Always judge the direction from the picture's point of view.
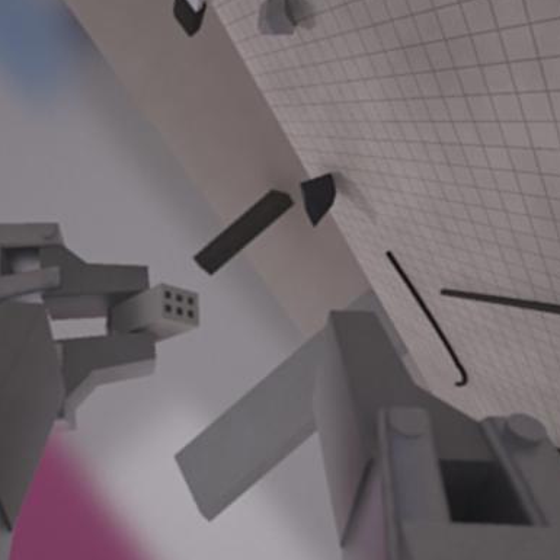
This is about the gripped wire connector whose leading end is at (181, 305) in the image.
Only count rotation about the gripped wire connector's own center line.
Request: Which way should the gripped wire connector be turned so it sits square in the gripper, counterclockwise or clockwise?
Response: Counterclockwise
